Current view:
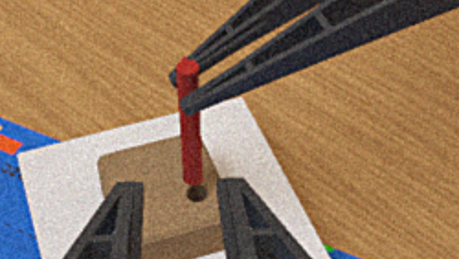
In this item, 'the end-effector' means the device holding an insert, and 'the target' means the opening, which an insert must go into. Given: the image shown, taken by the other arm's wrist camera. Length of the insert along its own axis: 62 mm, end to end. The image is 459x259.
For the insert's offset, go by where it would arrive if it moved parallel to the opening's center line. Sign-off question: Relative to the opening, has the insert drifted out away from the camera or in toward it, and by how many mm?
Out away from the camera, 3.5 mm
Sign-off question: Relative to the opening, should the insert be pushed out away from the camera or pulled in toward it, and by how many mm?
In toward the camera, 3.5 mm
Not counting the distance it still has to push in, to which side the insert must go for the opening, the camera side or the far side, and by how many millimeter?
To the camera side, 3.5 mm.
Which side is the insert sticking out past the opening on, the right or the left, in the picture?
left
